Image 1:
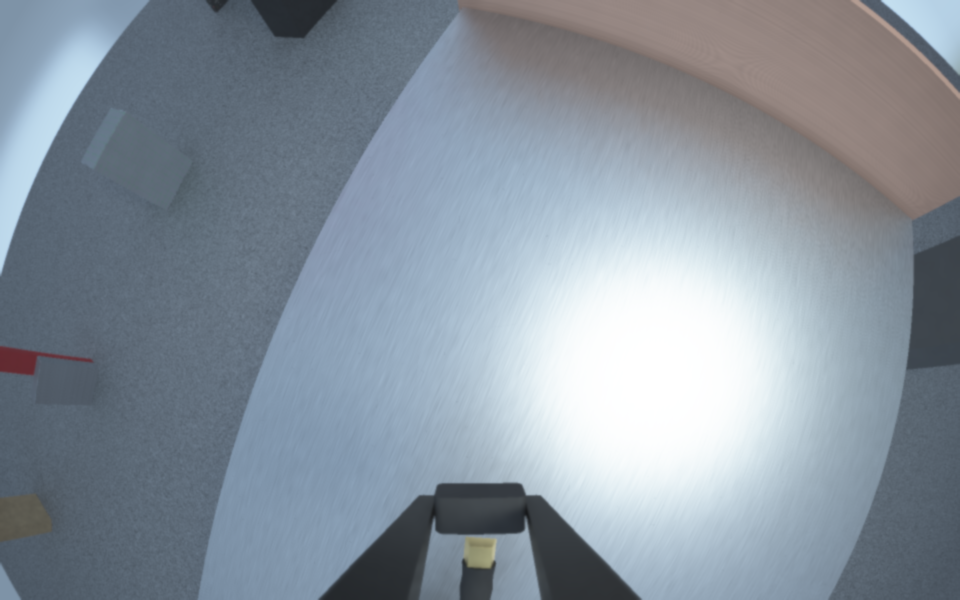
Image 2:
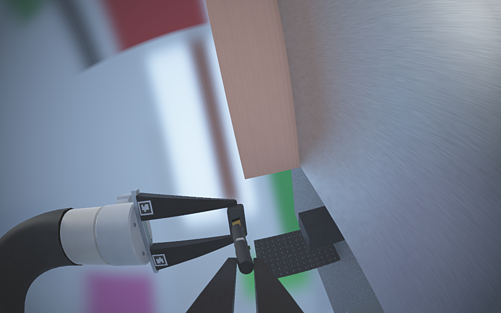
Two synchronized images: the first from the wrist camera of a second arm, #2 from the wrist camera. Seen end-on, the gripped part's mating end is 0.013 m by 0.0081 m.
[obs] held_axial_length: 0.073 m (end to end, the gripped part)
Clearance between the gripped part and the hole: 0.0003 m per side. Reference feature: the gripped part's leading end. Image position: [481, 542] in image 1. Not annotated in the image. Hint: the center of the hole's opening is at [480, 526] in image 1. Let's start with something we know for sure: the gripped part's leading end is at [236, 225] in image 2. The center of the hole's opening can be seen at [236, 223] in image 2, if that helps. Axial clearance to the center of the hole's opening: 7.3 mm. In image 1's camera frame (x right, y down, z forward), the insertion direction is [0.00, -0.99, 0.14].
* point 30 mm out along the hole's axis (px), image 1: [480, 586]
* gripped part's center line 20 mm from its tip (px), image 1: [477, 579]
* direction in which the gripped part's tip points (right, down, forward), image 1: [0.08, -0.99, 0.07]
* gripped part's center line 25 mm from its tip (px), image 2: [239, 237]
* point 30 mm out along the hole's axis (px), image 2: [236, 234]
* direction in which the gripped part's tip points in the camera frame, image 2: [-0.16, -0.12, 0.98]
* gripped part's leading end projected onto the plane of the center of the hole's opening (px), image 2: [236, 223]
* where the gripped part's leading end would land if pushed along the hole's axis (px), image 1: [481, 526]
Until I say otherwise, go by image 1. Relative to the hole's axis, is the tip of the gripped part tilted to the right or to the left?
right
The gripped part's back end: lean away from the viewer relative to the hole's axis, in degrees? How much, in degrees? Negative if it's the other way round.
4
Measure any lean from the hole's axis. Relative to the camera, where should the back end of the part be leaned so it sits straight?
Toward the camera
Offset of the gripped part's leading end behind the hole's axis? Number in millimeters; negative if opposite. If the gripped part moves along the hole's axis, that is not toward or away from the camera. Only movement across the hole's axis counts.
0.1
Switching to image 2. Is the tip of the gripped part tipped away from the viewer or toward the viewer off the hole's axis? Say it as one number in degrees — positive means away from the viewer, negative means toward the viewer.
-4
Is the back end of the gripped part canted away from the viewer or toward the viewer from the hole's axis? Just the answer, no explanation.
away
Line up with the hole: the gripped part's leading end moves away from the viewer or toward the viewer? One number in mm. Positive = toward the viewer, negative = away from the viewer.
-0.3
